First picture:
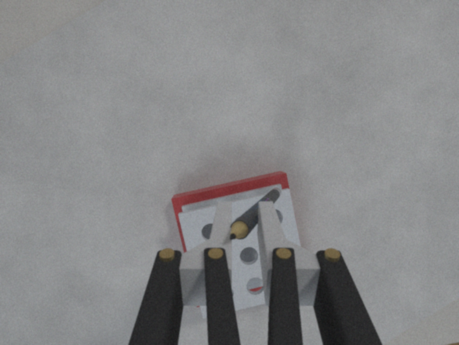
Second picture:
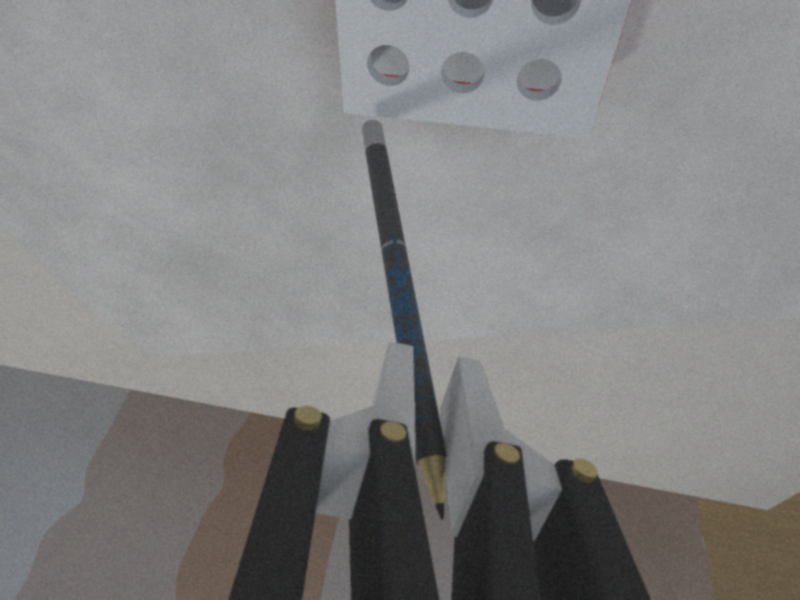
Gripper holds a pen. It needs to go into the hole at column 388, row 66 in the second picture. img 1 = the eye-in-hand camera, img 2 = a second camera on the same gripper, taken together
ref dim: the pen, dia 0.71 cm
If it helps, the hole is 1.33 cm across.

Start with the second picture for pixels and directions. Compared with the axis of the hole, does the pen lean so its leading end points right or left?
left
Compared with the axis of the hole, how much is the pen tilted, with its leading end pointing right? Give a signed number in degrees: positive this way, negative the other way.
-18.6
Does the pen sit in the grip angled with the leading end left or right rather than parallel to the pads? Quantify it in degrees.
14.7° left
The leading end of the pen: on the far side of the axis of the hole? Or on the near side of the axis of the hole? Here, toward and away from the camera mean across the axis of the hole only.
far side
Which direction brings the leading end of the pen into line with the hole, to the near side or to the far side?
near side
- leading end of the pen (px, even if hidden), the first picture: [276, 192]
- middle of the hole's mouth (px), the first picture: [273, 218]
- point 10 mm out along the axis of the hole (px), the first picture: [276, 221]
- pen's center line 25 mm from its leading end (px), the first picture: [271, 197]
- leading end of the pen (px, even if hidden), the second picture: [371, 126]
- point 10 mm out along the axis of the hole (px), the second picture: [382, 82]
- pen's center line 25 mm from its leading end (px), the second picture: [381, 179]
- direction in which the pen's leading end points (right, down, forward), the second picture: [-0.15, -0.82, 0.55]
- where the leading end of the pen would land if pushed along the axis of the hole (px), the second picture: [374, 118]
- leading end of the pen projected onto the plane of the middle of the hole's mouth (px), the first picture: [275, 191]
